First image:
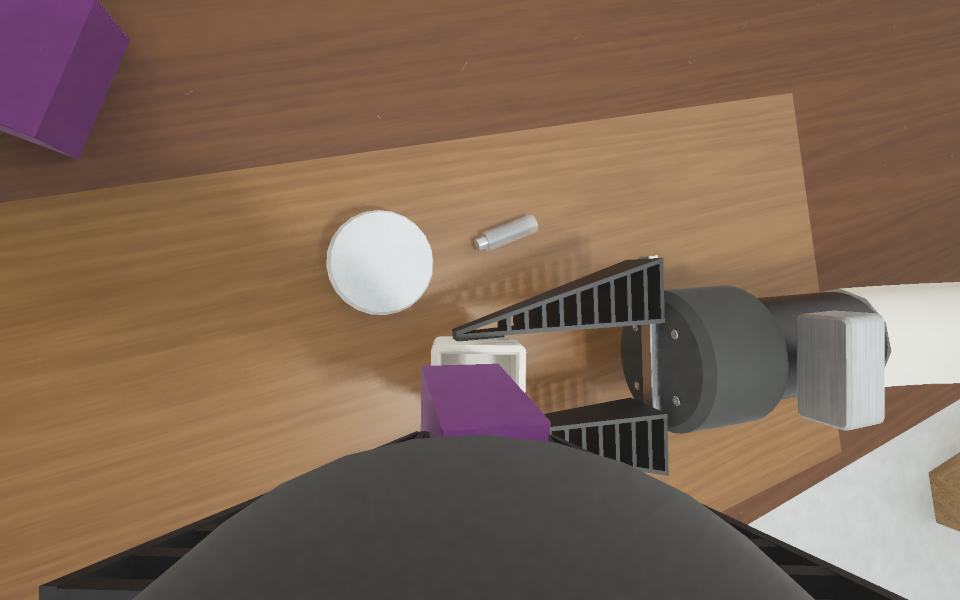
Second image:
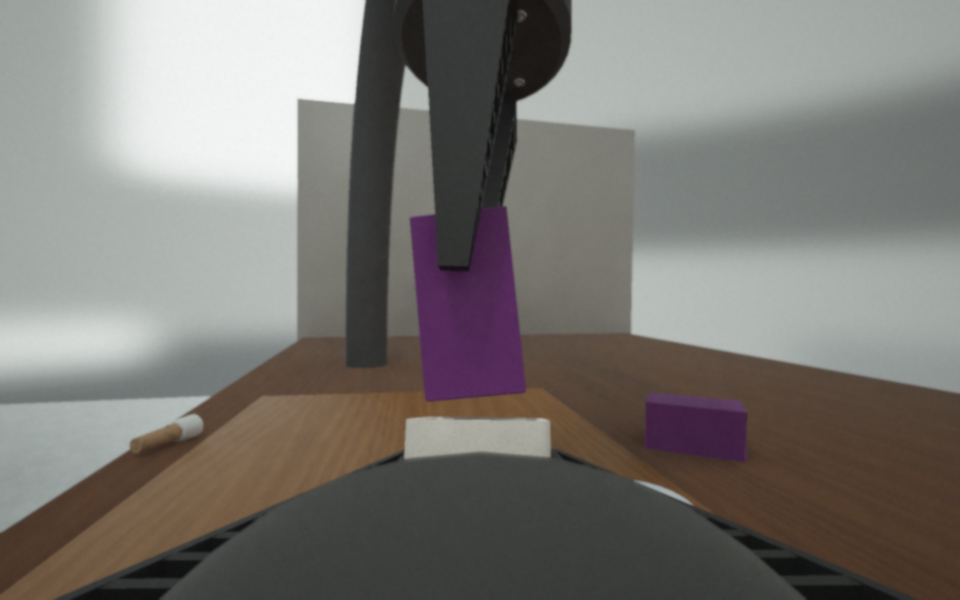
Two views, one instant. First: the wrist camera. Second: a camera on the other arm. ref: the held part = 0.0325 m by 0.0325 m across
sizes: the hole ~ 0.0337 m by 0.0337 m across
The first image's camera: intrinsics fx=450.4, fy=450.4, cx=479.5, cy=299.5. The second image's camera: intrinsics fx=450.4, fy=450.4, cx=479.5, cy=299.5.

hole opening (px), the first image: x=478, y=392
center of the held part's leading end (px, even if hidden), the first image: x=459, y=401
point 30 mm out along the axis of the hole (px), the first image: x=482, y=412
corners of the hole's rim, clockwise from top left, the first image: x=440, y=354, x=516, y=354, x=514, y=429, x=439, y=429
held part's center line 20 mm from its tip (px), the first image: x=468, y=420
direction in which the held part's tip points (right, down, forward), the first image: [-0.22, -0.15, 0.96]
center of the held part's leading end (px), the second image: x=479, y=391
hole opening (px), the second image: x=481, y=418
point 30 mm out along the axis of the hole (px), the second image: x=482, y=329
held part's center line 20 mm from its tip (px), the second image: x=473, y=335
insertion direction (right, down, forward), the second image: [-0.01, 0.97, -0.24]
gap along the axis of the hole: 9.2 mm
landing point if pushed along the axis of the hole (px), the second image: x=478, y=418
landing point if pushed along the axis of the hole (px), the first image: x=459, y=395
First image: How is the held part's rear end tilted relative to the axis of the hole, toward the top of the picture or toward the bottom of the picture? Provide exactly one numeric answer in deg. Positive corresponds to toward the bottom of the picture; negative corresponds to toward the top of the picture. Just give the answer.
6
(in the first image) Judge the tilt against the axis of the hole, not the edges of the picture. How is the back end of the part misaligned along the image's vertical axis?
Tilted down
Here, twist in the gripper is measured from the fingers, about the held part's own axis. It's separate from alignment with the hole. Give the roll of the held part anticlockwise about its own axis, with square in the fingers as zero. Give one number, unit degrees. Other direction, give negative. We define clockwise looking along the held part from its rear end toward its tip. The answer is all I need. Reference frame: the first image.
-1
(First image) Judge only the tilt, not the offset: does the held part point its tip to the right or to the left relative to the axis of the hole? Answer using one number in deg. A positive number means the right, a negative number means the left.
-9
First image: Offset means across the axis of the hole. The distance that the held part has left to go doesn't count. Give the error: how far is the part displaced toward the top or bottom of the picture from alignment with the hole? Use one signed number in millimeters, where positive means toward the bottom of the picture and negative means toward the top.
+1.4 mm
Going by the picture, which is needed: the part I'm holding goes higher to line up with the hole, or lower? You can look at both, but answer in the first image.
higher
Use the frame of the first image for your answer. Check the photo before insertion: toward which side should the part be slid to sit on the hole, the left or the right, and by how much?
The right, 8.4 mm
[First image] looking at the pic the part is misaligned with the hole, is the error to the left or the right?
to the left
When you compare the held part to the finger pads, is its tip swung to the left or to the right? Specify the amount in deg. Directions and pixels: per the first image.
14 deg left
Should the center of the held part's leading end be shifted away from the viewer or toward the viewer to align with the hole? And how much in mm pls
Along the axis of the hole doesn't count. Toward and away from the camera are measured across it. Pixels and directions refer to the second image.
8.5 mm toward
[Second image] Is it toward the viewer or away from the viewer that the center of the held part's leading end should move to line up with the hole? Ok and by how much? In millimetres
8.5 mm toward
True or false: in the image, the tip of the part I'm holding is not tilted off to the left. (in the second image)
True
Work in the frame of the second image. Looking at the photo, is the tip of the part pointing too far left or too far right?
It's pointing too far right.
